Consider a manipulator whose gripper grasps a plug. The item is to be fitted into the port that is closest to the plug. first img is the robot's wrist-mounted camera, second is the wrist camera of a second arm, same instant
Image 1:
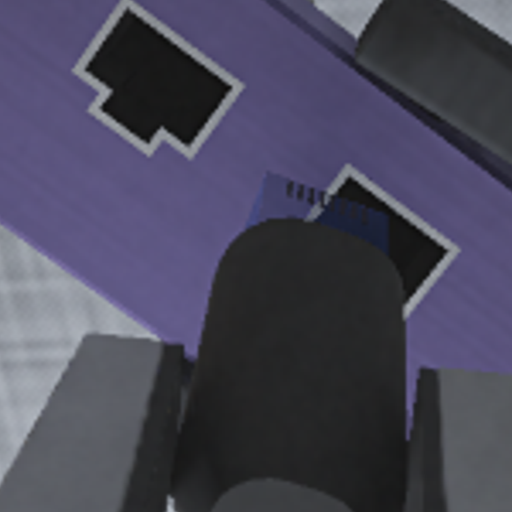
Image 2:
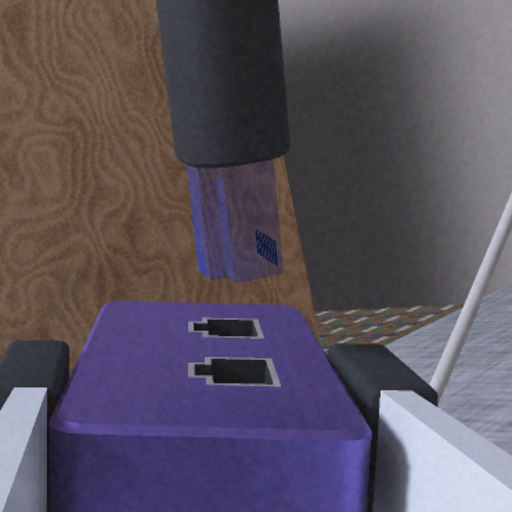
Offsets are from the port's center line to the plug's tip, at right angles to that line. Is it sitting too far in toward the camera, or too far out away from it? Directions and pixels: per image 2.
Too far out away from it
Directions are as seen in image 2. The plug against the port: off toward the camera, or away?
away
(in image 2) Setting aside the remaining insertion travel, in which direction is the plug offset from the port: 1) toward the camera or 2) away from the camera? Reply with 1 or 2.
2
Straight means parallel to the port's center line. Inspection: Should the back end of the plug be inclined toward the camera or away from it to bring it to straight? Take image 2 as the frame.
The back end should be inclined 8° away from the camera.
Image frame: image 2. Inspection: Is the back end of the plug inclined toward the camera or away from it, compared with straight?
The back end is inclined 8° toward the camera.
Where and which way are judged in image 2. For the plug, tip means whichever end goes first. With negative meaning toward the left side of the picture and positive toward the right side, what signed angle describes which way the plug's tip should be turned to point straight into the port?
-8°
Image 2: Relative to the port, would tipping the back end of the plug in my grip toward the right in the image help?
Yes
